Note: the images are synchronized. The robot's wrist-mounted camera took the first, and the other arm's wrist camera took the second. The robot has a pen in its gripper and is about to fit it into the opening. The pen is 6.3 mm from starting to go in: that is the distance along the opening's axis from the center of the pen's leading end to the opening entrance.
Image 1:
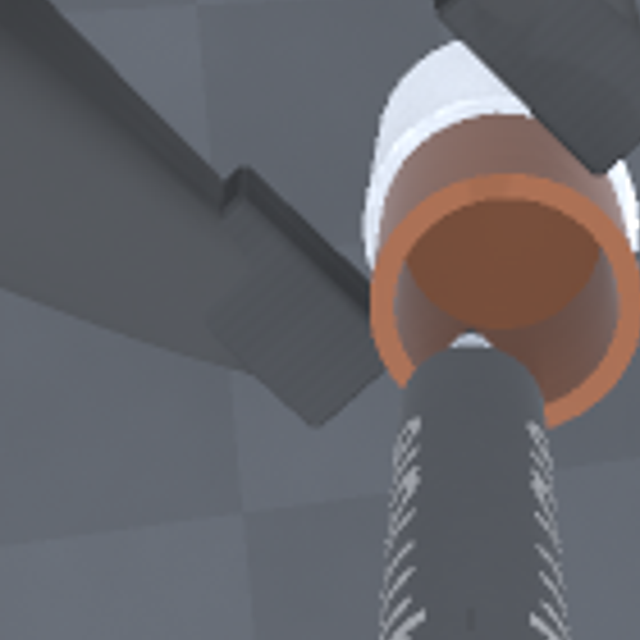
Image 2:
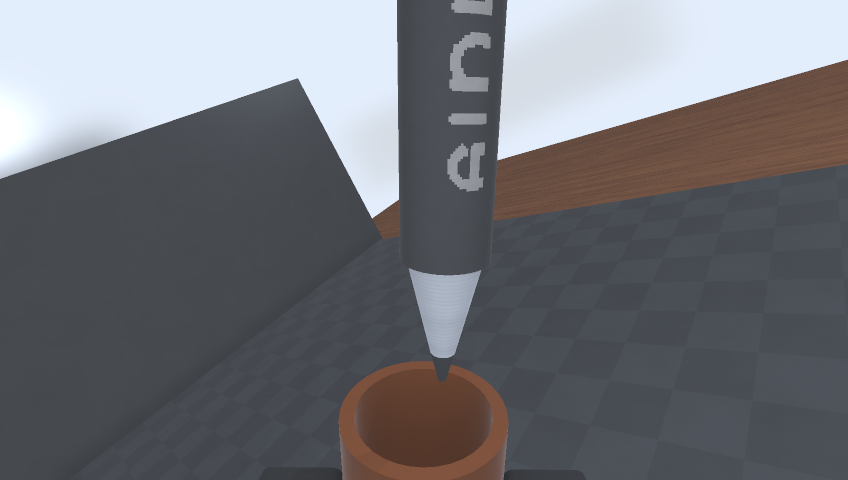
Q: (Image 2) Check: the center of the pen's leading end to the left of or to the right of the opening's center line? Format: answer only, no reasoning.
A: Right

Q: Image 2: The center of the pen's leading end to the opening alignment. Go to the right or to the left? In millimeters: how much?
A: 2 mm left

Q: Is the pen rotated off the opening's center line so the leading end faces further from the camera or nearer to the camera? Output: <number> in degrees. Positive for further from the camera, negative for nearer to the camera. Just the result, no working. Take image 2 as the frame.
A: 0.0

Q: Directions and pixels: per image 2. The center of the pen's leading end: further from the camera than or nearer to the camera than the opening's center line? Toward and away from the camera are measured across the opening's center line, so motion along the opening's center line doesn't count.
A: Nearer

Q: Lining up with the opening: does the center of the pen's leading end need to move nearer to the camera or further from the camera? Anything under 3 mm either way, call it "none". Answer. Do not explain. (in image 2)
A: none
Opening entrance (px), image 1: [506, 306]
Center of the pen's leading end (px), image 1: [470, 335]
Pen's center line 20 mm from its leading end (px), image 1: [471, 437]
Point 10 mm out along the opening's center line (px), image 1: [509, 349]
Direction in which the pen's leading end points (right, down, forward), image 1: [0.02, -0.24, 0.97]
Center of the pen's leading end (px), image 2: [442, 378]
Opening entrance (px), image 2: [423, 410]
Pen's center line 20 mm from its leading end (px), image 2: [446, 221]
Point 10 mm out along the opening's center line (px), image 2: [424, 344]
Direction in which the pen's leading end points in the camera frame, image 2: [-0.01, 0.95, 0.32]
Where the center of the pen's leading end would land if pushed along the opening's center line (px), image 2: [440, 420]
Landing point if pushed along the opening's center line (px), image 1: [470, 308]

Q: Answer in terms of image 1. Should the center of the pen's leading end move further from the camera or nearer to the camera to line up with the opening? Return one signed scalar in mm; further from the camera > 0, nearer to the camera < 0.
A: 0
